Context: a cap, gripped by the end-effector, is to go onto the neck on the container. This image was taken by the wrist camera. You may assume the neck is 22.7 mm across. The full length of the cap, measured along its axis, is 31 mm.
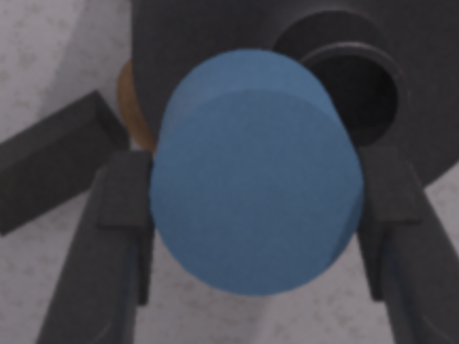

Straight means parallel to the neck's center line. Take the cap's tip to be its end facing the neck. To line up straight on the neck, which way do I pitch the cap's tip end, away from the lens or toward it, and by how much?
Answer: Toward the lens, 16°
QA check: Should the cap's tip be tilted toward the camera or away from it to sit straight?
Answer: The tip should be tilted 16° toward the camera.
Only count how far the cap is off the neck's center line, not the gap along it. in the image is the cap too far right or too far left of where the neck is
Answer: too far left
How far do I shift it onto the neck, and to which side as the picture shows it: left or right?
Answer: 16.3 mm to the right
